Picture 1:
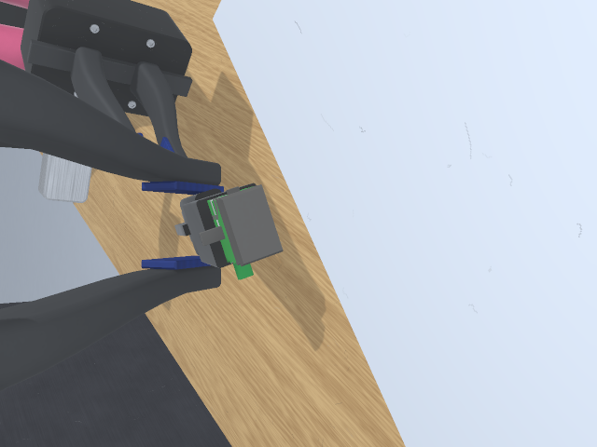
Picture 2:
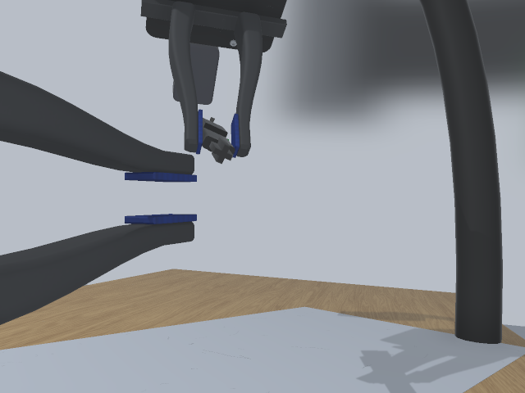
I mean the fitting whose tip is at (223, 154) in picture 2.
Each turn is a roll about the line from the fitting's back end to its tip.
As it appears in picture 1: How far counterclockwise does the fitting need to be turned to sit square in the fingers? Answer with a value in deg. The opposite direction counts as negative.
-19
